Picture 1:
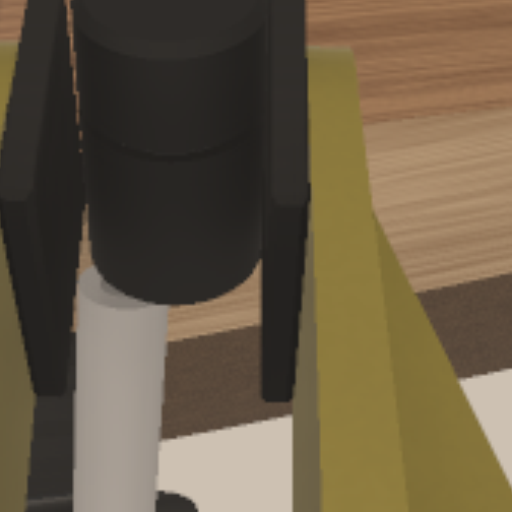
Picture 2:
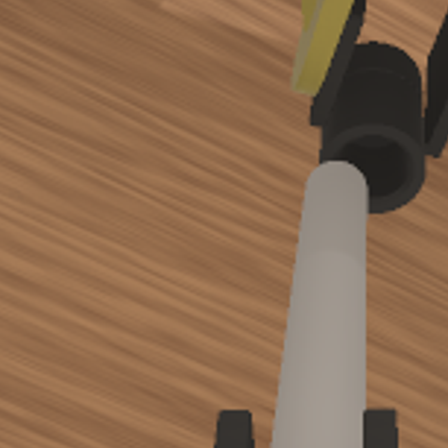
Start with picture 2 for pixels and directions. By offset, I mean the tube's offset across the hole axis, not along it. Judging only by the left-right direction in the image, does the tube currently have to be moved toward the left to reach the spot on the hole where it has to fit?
No
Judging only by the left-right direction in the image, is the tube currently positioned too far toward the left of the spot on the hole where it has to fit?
Yes
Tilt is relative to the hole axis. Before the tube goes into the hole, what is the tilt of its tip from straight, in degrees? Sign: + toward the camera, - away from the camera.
-14°
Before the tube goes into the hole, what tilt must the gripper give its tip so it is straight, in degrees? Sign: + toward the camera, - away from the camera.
+14°
